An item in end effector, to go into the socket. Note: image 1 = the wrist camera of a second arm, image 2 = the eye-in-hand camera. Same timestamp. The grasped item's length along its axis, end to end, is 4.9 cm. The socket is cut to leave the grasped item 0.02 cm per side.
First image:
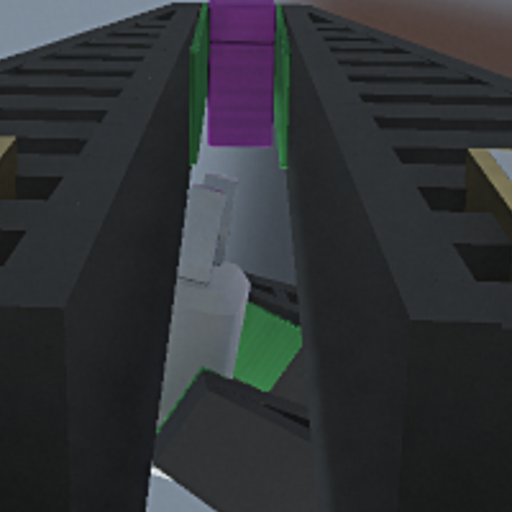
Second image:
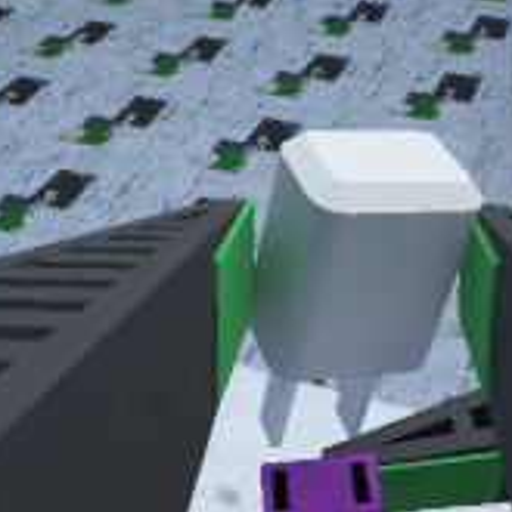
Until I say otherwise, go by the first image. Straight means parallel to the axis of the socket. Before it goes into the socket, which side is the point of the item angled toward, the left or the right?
It's angled toward the right.
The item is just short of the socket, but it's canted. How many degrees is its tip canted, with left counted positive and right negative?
-10°
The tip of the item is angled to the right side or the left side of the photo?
It is angled to the right side.
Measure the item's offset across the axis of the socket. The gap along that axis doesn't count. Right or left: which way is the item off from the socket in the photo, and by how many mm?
Left, 3.7 mm
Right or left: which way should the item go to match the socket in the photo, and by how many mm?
Right, 3.7 mm
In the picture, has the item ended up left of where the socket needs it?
Yes
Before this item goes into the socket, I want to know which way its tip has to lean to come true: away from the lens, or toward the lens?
Toward the lens
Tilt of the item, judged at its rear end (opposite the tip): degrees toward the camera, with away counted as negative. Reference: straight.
14°
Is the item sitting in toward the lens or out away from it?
out
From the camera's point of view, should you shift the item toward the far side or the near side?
The near side
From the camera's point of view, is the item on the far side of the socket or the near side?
The far side
